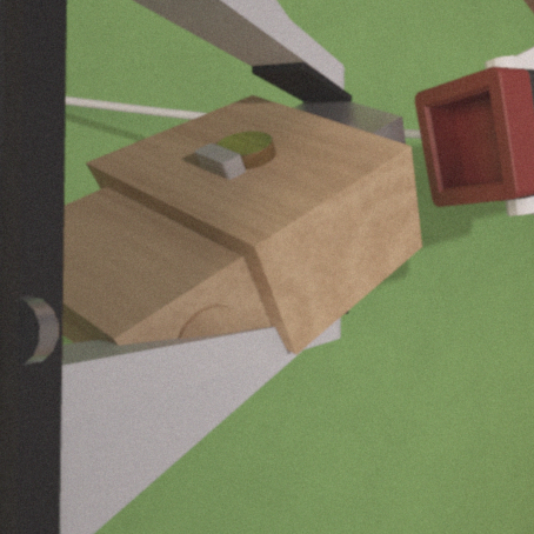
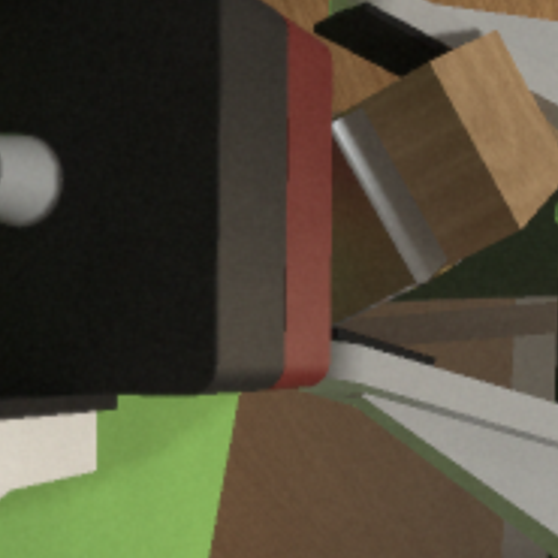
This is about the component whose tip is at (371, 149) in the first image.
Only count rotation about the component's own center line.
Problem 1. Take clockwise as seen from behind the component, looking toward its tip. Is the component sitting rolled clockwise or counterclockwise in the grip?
clockwise
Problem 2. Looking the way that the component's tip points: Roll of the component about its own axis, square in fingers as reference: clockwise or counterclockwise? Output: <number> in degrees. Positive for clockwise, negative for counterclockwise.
24
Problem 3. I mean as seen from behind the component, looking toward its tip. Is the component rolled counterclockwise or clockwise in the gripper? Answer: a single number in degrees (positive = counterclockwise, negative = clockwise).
-24
